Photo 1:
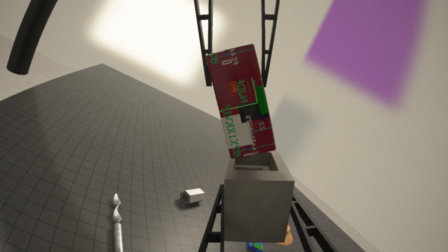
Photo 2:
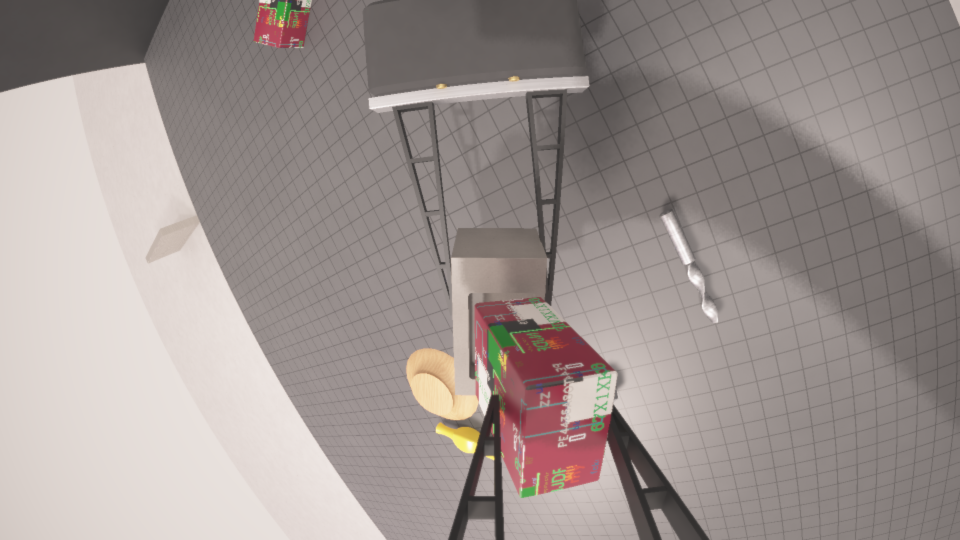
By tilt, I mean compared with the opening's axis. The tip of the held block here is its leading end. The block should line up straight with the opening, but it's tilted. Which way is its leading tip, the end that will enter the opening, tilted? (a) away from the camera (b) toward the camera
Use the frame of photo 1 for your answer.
a
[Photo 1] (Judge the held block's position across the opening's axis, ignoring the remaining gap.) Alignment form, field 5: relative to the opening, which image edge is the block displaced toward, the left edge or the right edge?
Left edge
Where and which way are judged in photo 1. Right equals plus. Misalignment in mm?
-2.4 mm
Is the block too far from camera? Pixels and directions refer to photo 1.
No
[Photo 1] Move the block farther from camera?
Yes
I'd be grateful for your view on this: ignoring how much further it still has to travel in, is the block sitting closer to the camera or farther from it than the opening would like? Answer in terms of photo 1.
closer
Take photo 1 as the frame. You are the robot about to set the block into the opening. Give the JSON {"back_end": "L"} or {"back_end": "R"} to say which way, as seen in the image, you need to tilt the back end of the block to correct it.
{"back_end": "R"}
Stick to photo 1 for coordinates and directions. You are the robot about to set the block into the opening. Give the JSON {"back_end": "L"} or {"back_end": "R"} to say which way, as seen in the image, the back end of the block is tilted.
{"back_end": "L"}
